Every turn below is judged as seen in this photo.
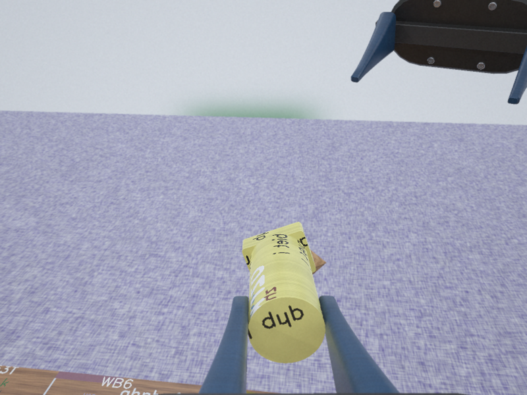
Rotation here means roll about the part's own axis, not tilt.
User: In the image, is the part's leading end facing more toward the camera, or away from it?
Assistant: away
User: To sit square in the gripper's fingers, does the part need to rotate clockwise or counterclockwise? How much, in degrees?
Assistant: 19° clockwise
